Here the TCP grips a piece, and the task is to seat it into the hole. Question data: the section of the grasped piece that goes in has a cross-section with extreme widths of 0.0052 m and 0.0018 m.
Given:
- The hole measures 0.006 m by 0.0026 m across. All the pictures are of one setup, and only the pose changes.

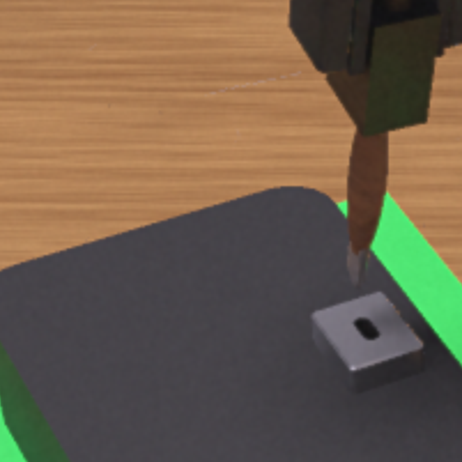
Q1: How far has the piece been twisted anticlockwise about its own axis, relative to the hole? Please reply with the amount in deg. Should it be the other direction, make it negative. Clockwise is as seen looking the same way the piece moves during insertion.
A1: 0
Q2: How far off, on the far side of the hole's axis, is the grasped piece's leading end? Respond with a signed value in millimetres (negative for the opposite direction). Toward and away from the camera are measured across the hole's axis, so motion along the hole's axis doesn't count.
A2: -0.2
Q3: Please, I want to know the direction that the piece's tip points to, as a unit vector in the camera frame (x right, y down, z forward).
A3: [-0.14, 0.61, 0.78]

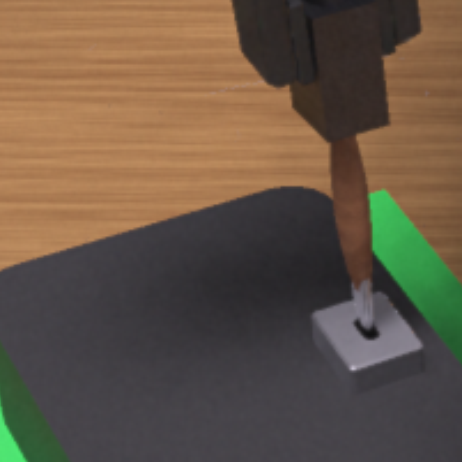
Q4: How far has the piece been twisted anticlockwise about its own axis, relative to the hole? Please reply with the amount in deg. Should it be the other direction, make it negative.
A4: 0
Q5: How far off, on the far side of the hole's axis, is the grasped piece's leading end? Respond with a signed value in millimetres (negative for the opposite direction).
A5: -0.1
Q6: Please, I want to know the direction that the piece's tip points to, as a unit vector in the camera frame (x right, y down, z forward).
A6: [0.06, 0.78, 0.63]
